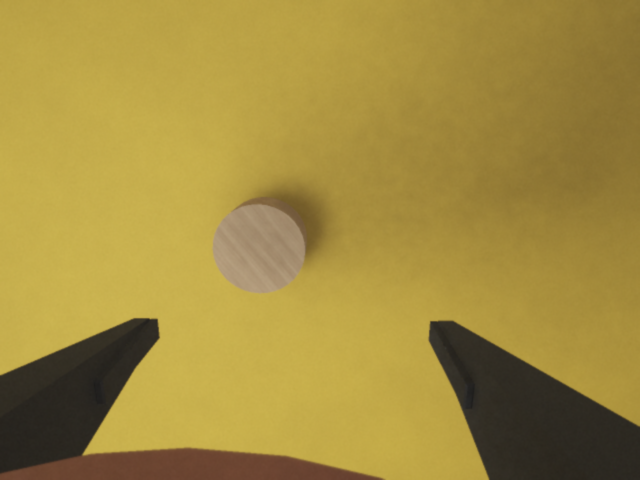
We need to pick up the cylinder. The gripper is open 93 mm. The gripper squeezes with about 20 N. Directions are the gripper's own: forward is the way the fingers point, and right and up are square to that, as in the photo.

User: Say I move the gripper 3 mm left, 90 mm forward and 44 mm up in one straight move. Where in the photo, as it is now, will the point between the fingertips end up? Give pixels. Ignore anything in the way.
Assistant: (298, 174)

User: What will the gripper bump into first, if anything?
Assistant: The table
